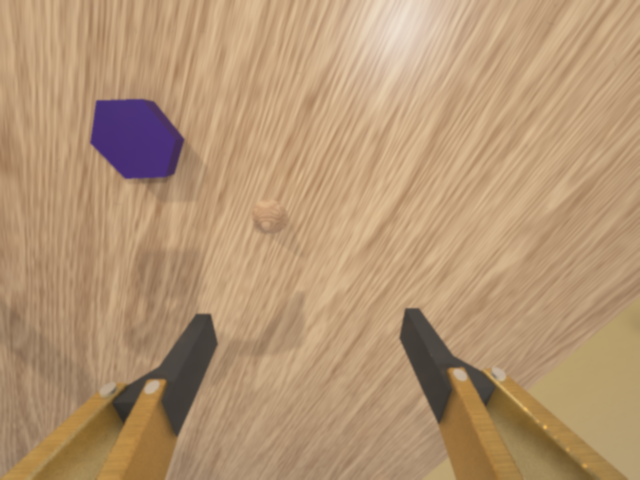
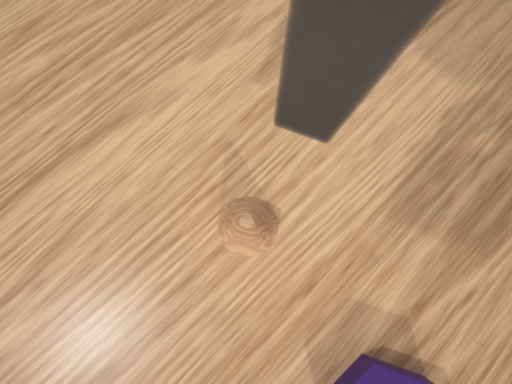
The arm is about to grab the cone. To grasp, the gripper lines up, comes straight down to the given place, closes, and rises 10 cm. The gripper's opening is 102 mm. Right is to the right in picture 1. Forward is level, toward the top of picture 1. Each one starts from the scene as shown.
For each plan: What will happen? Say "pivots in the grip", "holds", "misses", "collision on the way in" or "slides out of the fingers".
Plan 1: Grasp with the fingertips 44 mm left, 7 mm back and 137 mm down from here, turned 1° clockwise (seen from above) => slides out of the fingers
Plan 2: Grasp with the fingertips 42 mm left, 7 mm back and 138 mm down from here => slides out of the fingers
